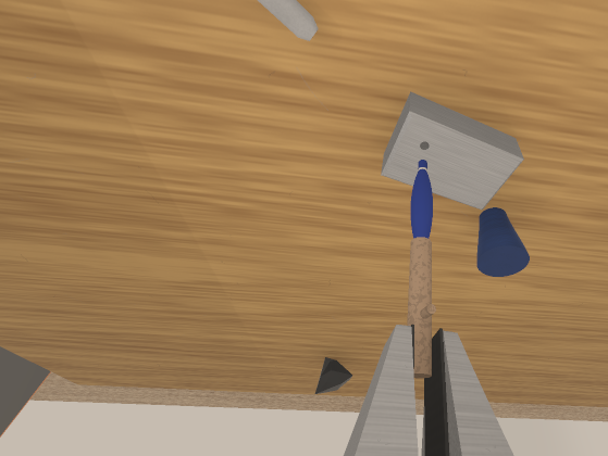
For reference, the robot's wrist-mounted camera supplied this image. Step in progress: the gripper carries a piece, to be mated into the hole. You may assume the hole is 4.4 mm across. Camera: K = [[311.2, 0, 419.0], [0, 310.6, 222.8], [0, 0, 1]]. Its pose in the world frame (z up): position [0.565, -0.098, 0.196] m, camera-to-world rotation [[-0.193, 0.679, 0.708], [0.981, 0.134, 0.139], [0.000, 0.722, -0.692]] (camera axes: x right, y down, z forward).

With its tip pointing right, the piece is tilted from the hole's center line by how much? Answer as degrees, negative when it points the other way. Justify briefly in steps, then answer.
Tip at [422, 162]
50 mm back along its center line: [420, 263]
If it were straight, that would be at [423, 251]
The difference has a component of 3.4 px left
At about 2.95 px/mm, that's 3.4 / 2.95 = 1.2 mm
Its back end leans asin(1.2 / 50) = 1° that way, so its tip points right
=> +1
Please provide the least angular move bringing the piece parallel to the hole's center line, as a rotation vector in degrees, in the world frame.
[1, -8, 0]
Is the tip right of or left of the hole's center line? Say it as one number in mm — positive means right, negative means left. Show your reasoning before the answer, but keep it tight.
Tip at [422, 162], hole at [424, 146]
Gap along the axis ≈ 13.8 mm
Pushed straight in, it lands at [422, 145]
Its miss has a component of 2.1 px left
Scale that way ≈ 2.12 px/mm
Offset = 2.1 / 2.12 = 1.0 mm
=> -1.0
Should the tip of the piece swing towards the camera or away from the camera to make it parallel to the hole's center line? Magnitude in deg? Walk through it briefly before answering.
If it were straight, the piece would be seen about 35° from end-on
It's seen about 44° from end-on
Its back end leans 44 - 35 = 9° away from the camera, so its tip points towards the camera
=> Away, 9 degrees
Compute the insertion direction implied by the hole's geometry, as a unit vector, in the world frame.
[0.00, 0.00, -1.00]
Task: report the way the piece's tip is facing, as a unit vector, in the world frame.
[-0.15, -0.01, -0.99]
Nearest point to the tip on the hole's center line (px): [424, 163]
